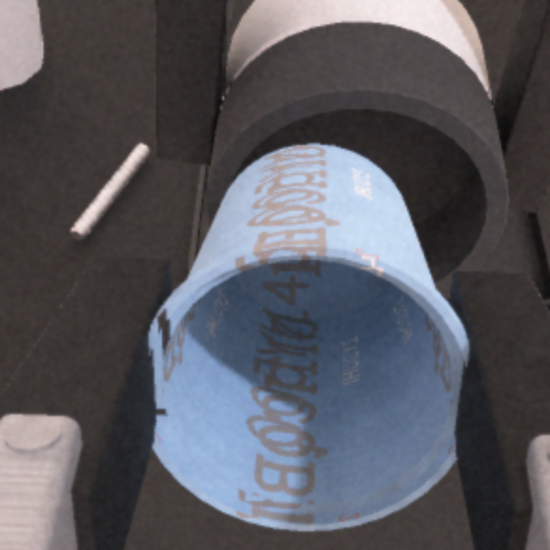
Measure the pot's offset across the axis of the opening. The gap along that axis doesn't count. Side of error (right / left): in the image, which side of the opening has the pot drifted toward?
Left
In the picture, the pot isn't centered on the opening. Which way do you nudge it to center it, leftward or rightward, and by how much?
Rightward, 6.9 mm
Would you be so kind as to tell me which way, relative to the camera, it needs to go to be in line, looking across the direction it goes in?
Away from the camera
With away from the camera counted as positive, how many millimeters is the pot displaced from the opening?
-4.9 mm
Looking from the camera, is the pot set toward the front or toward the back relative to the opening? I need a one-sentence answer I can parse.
It is set toward the front.
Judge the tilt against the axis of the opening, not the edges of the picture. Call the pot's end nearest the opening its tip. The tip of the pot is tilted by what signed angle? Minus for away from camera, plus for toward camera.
-19°
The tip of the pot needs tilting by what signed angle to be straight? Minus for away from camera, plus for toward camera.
+19°
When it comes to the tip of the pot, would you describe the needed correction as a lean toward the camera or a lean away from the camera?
Toward
